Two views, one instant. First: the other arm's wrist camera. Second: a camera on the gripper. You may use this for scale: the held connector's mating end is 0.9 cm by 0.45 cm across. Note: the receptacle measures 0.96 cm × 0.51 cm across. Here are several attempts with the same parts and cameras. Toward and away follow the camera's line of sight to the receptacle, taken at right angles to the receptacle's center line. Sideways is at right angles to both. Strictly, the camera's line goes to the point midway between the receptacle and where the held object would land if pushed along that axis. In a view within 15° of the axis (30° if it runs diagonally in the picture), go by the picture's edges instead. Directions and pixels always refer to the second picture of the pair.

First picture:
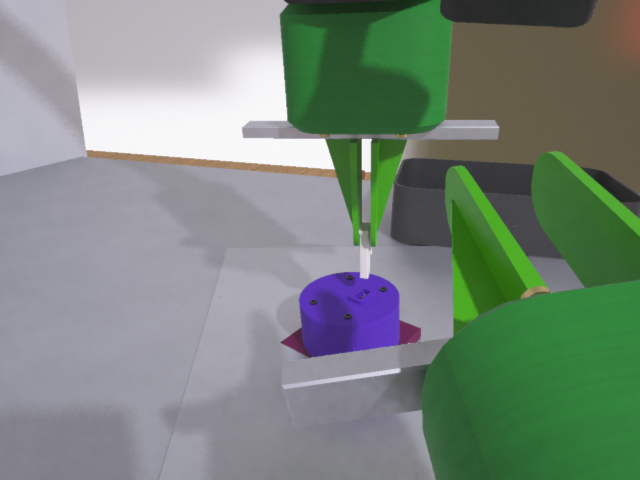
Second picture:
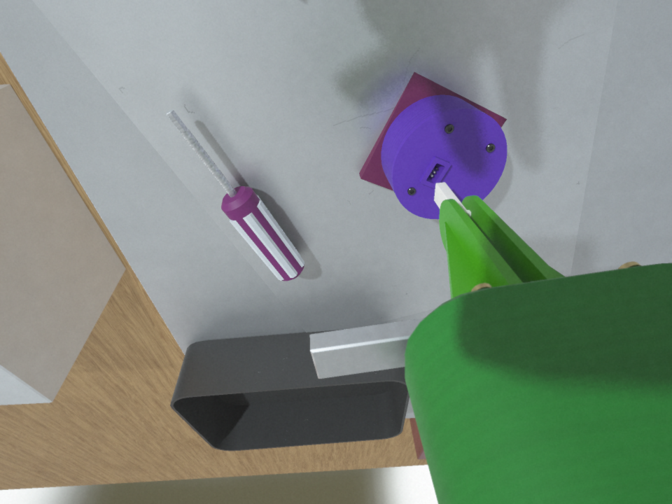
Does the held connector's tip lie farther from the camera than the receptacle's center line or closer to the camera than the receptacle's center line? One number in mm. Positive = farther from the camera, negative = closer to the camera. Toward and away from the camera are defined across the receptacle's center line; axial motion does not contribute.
2.5

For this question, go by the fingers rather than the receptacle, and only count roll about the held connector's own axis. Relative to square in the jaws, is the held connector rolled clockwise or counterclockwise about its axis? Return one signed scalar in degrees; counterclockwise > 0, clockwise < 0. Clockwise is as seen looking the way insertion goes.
-3
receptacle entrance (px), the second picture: [435, 173]
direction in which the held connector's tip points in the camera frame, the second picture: [-0.07, -0.59, 0.80]

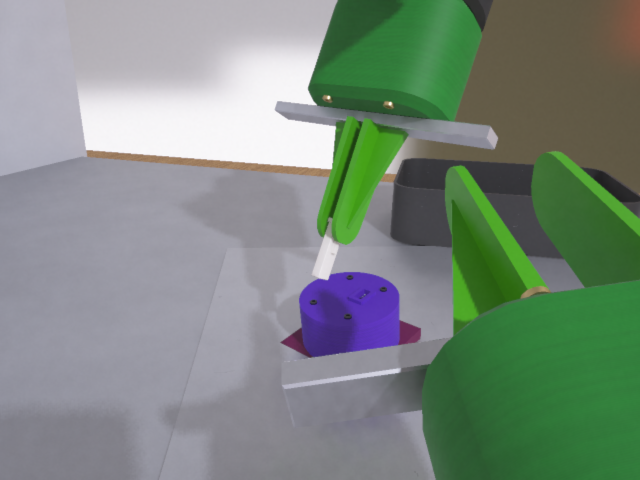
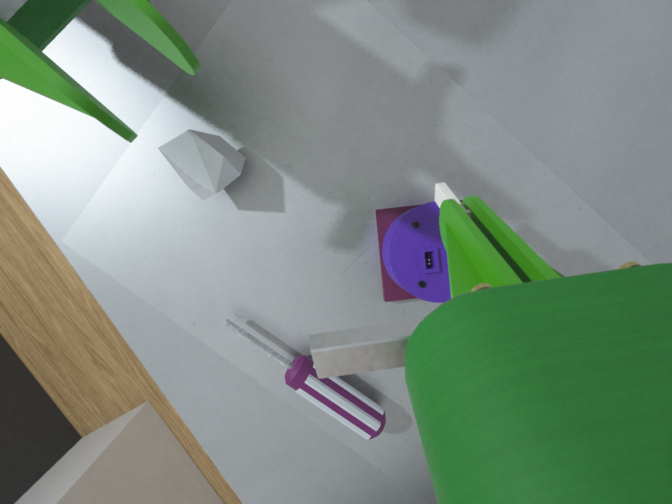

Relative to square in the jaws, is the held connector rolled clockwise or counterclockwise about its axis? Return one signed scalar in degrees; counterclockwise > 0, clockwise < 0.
0
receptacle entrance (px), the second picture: [429, 260]
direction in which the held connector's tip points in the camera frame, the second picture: [-0.07, -0.59, 0.80]

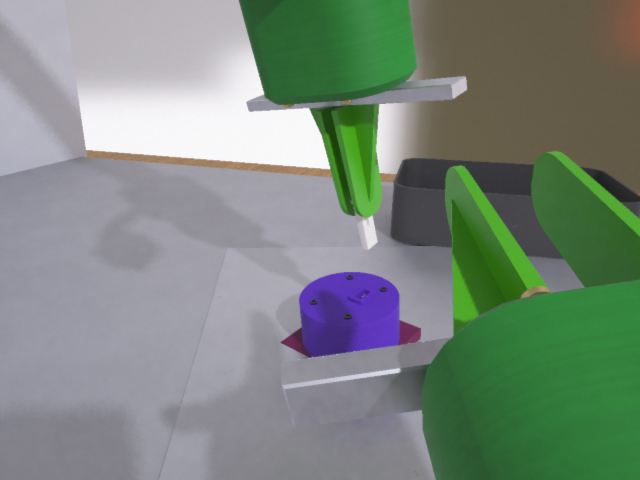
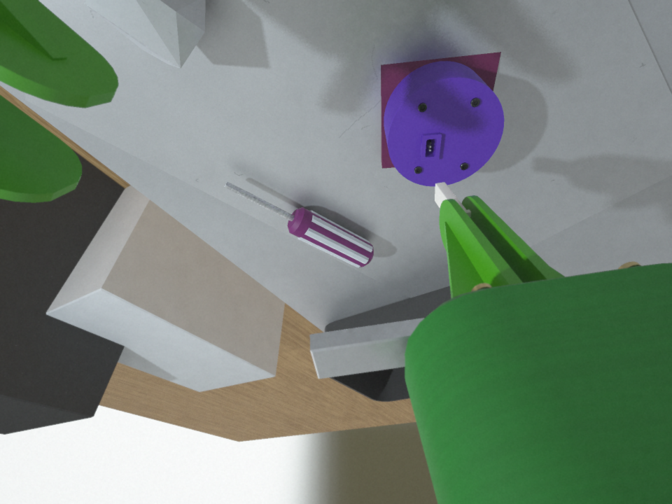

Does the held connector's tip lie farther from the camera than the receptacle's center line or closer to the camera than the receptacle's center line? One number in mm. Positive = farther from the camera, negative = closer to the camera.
7.6

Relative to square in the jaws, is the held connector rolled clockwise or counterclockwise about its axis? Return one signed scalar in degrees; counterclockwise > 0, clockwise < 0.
0
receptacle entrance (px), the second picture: [430, 148]
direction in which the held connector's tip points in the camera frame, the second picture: [-0.07, -0.59, 0.80]

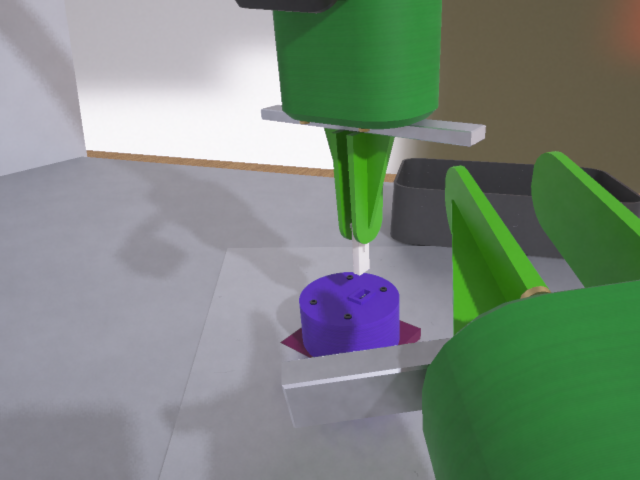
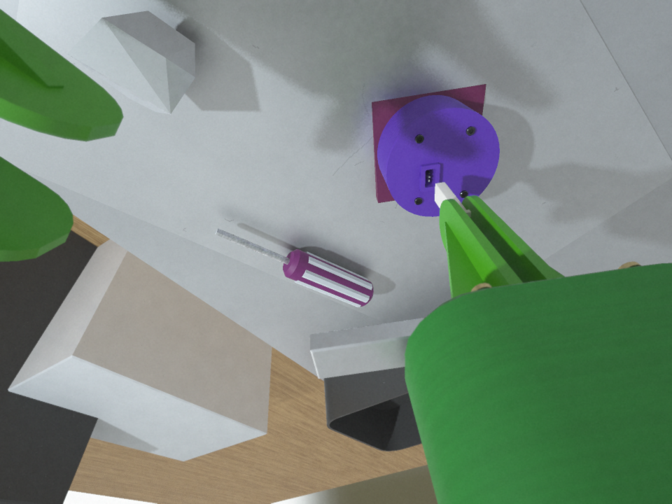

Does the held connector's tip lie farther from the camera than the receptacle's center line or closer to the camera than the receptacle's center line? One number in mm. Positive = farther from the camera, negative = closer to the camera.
0.0

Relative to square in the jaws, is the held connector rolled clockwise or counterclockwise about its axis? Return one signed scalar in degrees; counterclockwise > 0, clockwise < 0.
0
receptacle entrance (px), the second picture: [430, 178]
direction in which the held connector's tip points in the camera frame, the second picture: [-0.07, -0.59, 0.80]

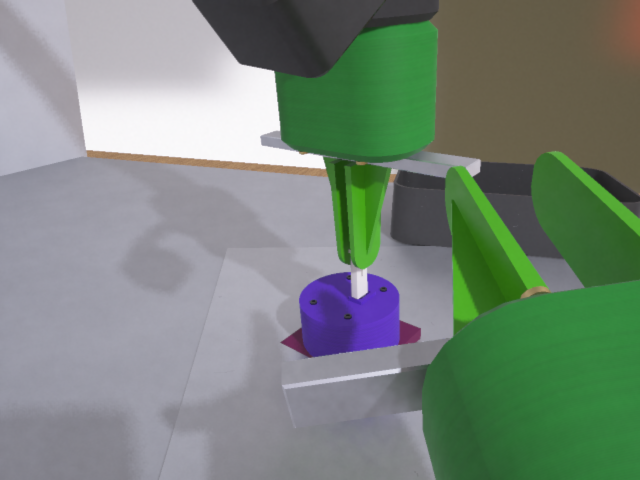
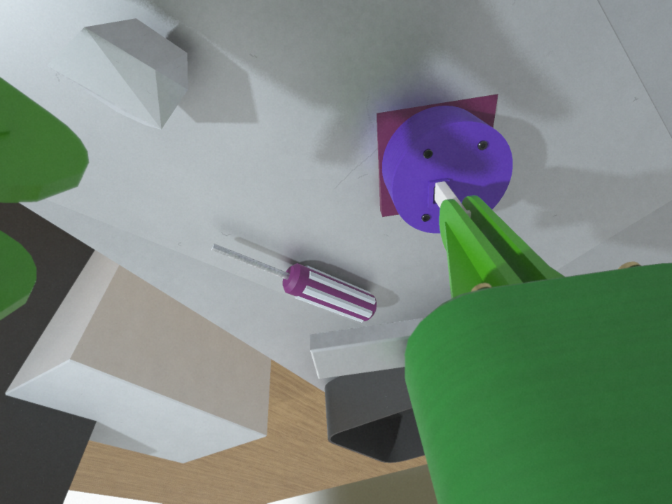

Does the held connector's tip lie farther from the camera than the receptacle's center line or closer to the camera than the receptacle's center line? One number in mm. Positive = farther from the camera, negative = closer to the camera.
-2.1

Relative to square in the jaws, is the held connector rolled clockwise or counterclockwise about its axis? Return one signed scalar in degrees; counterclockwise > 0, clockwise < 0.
0
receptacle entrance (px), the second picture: [438, 194]
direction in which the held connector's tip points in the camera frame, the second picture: [-0.07, -0.61, 0.79]

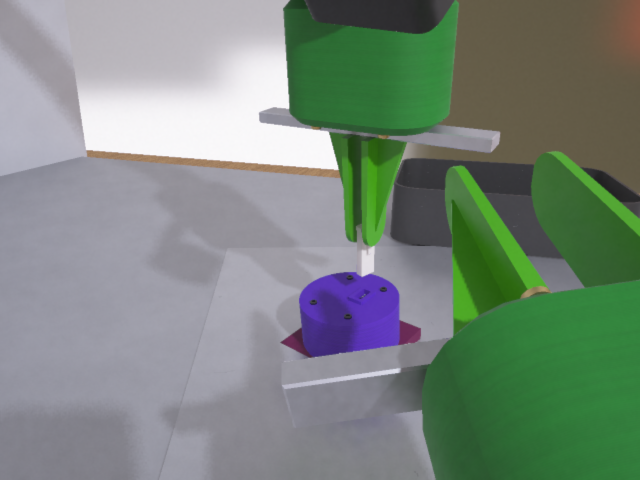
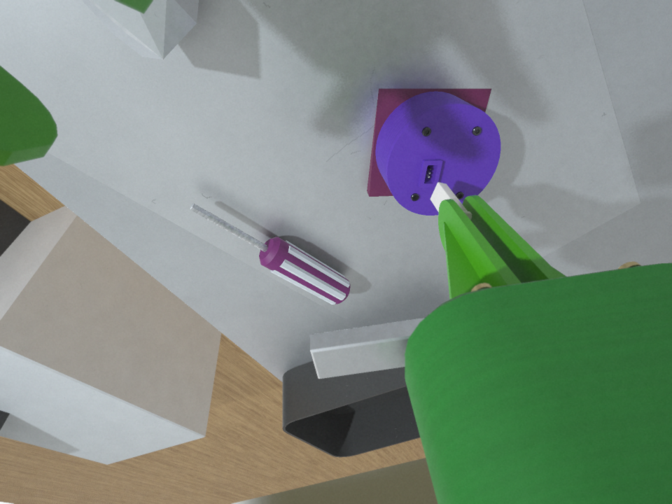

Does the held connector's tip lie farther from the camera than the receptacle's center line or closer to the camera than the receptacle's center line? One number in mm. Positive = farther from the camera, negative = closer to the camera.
2.3

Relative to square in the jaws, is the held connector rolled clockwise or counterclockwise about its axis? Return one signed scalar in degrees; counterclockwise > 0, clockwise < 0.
-22
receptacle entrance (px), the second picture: [430, 174]
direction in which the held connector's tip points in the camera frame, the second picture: [-0.07, -0.59, 0.80]
